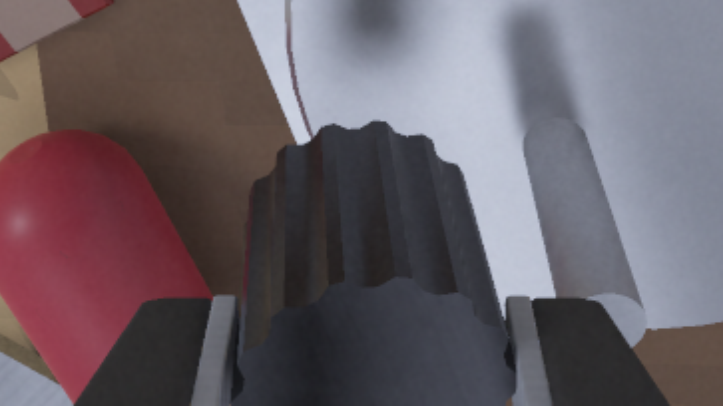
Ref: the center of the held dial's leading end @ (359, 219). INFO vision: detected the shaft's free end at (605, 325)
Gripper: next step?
Tilt the held dial's tail end 5 degrees to the left and 3 degrees away from the viewer, pivoting on its leading end. Move the held dial 23 mm to the right and 19 mm away from the viewer. Then push it straight on.
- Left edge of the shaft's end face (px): (563, 330)
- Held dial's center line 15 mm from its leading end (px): (370, 331)
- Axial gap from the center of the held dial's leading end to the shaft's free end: 2 mm
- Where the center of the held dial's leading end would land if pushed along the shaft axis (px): (359, 207)
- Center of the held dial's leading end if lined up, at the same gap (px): (608, 338)
